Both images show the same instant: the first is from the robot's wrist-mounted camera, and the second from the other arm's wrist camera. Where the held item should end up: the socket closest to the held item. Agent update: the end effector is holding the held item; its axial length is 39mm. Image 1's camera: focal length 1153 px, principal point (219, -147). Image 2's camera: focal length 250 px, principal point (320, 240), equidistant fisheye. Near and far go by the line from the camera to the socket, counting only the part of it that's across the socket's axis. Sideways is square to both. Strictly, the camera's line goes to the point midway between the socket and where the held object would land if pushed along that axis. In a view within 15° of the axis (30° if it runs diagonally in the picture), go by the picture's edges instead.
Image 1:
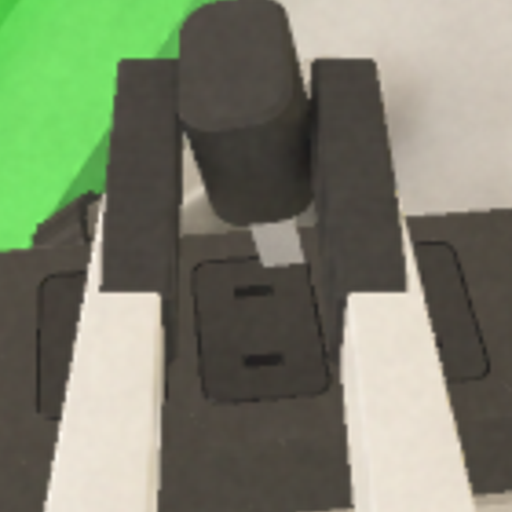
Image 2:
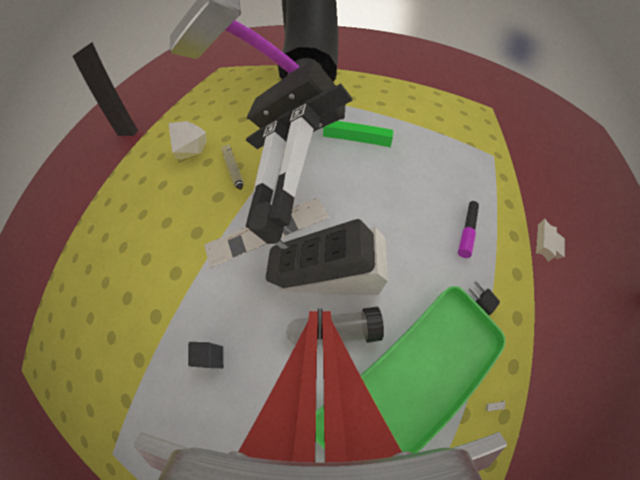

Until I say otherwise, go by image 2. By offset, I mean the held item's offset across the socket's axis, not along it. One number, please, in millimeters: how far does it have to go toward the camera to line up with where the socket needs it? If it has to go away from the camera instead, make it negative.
+2 mm
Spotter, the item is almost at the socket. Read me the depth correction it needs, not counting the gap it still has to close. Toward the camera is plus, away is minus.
+2 mm
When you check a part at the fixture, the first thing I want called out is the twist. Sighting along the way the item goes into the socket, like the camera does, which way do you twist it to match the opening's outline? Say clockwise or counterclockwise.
counterclockwise
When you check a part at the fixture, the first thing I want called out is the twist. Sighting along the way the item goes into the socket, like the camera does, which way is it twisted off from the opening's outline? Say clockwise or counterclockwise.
clockwise
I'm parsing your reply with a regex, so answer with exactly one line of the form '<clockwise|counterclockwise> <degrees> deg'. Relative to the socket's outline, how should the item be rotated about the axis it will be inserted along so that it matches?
counterclockwise 6 deg
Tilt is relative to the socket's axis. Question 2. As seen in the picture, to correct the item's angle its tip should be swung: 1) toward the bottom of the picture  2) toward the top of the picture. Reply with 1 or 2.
2
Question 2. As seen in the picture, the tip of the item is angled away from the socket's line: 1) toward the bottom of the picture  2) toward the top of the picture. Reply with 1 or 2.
1
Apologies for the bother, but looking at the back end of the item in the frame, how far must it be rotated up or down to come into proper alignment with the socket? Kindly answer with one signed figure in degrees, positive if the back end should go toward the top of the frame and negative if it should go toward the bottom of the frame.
-7°
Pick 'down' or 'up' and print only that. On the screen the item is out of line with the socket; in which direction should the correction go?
up
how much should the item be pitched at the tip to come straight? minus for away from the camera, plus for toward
+10°
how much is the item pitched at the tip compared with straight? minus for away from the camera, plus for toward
-10°
